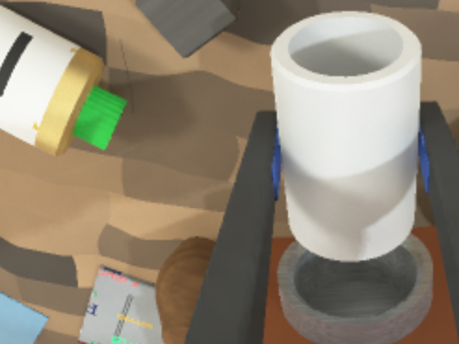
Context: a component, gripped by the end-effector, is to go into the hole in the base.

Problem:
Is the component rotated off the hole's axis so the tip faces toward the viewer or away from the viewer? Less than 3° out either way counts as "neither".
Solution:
Away
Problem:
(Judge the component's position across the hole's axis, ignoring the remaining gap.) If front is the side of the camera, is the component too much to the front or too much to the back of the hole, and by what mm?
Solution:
Too much to the back, 5.7 mm.
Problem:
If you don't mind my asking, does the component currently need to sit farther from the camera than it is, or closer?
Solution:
closer
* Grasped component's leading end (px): (351, 214)
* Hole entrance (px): (355, 267)
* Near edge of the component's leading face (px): (354, 261)
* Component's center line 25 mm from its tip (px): (349, 148)
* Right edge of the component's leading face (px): (414, 210)
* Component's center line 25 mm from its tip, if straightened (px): (347, 142)
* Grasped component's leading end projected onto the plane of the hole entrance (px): (353, 255)
